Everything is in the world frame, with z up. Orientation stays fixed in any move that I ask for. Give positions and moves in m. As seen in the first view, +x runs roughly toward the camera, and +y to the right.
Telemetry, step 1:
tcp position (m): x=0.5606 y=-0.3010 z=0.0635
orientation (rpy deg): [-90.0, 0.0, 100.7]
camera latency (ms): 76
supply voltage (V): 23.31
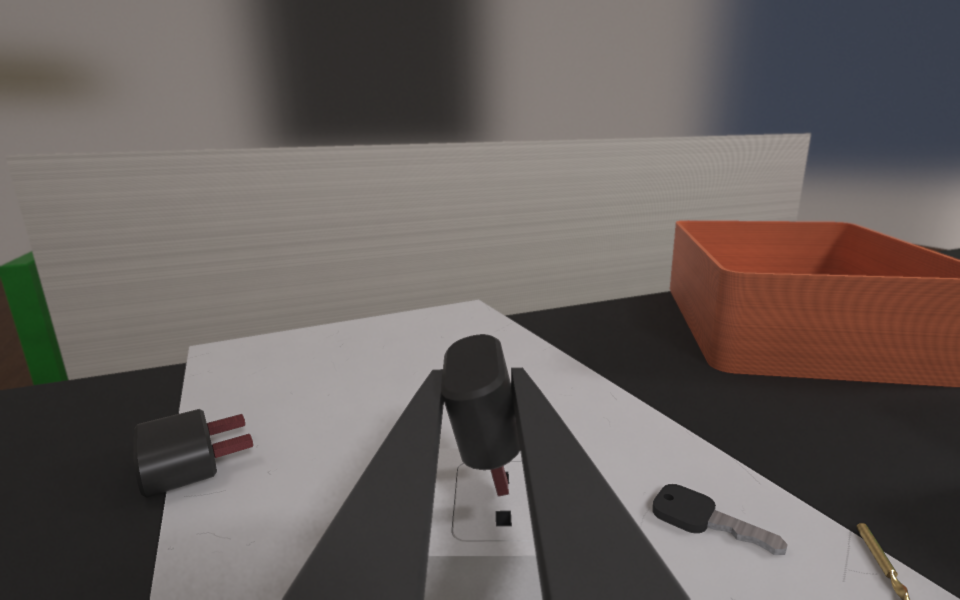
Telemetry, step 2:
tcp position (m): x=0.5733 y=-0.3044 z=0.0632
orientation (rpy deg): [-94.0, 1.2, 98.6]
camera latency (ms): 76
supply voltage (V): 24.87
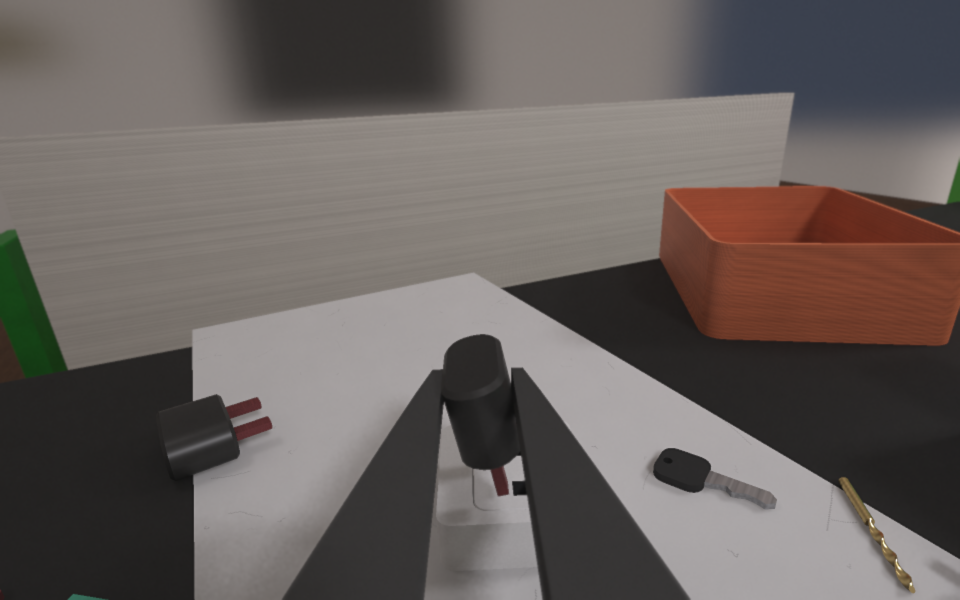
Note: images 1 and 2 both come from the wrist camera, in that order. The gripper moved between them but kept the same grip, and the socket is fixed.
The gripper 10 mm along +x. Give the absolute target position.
x=0.5833 y=-0.3044 z=0.0632
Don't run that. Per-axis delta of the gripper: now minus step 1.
x=0.0127 y=-0.0034 z=-0.0003
